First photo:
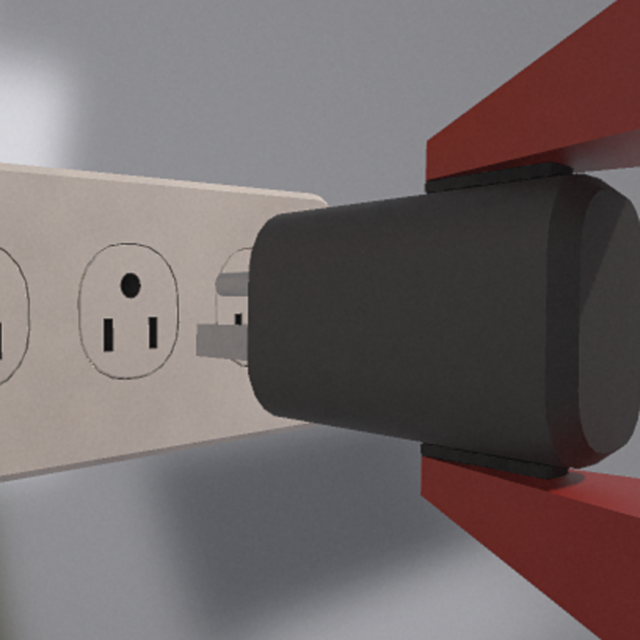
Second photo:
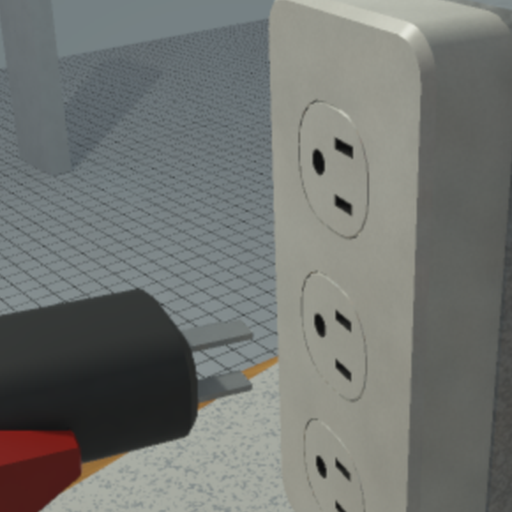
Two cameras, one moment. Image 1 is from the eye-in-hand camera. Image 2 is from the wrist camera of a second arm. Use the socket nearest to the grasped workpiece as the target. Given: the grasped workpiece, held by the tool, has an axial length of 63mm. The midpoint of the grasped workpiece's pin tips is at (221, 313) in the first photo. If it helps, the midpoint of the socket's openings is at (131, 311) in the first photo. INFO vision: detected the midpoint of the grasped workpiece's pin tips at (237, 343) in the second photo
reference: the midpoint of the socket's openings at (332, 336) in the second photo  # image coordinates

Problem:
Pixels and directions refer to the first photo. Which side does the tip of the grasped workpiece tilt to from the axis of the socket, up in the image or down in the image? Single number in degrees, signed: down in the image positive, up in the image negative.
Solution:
0
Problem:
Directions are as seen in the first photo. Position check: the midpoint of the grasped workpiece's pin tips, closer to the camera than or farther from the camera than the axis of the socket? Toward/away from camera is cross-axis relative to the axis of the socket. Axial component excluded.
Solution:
farther
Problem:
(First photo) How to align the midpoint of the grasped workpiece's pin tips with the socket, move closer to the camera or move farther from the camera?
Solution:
closer
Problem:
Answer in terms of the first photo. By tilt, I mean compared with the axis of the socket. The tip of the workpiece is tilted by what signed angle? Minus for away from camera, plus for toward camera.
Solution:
+2°
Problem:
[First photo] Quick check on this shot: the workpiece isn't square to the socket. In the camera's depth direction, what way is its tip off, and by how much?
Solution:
Toward the camera, 2°
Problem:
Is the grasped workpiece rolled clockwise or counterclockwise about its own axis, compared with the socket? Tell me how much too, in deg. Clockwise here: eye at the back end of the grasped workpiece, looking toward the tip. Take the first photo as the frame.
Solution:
clockwise, 2°
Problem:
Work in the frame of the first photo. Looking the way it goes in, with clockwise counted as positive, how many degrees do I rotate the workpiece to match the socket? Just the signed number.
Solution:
-2
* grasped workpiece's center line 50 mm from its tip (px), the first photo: (493, 319)
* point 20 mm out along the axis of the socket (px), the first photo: (191, 312)
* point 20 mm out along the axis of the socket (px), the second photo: (253, 356)
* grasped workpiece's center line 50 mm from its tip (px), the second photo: (9, 394)
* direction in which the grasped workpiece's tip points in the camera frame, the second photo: [0.92, -0.17, 0.37]
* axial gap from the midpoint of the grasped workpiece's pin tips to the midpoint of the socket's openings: 0.0237 m
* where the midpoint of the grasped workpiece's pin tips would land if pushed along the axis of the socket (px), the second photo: (332, 319)
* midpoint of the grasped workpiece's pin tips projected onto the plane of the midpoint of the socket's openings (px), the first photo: (147, 312)
